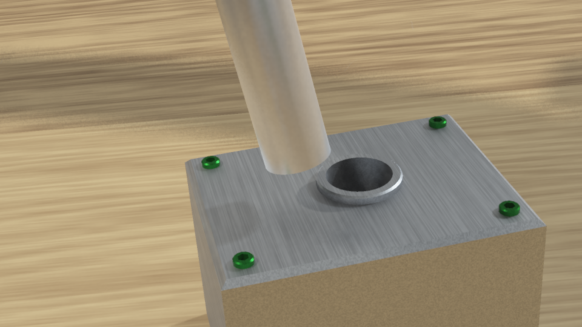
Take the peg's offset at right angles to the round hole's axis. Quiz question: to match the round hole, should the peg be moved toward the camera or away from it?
Away from it

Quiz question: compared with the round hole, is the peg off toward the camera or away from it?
Toward it

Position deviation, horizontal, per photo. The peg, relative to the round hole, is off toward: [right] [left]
Left

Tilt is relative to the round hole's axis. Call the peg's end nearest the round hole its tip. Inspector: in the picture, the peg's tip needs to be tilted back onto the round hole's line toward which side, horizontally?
Left

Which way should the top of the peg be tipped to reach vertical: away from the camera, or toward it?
toward

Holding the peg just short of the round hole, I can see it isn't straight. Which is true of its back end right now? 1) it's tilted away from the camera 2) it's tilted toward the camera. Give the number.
1

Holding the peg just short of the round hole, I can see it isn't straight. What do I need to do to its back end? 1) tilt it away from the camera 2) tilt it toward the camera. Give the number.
2
